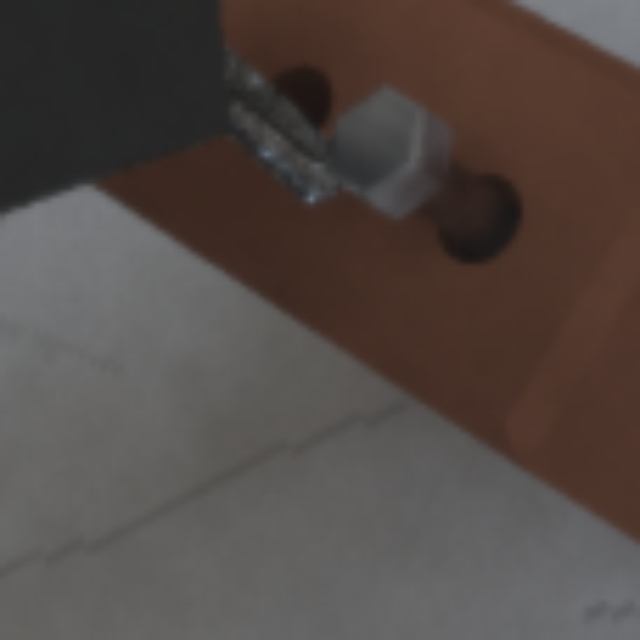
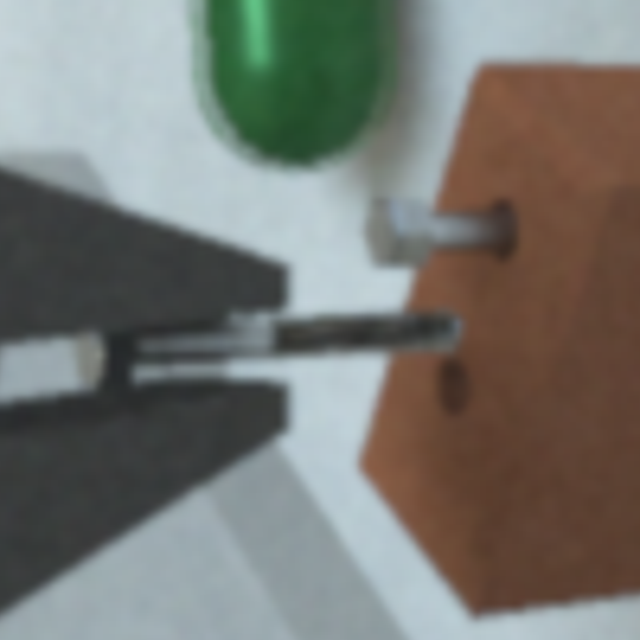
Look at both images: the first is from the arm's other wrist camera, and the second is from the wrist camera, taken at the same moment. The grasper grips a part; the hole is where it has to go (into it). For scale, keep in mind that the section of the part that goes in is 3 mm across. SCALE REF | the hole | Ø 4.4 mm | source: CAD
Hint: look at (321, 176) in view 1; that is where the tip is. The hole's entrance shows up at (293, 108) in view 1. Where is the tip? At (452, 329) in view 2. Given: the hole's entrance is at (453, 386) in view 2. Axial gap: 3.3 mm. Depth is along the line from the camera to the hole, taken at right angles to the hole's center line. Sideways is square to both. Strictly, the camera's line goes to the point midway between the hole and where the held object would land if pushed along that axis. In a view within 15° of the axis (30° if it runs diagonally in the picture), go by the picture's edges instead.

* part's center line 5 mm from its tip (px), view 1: (266, 126)
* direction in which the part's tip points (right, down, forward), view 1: [0.47, 0.57, 0.67]
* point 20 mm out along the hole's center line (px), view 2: (200, 404)
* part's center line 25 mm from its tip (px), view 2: (101, 347)
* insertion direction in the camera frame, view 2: [0.84, 0.02, 0.54]
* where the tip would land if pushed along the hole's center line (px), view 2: (492, 327)
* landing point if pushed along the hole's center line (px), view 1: (357, 202)

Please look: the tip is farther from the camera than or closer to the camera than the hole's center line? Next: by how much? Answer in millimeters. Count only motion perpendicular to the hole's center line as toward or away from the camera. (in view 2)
closer, 5.5 mm

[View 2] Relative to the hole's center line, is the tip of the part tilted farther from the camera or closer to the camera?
closer

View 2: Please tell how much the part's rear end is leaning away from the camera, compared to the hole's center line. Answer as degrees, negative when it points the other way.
6
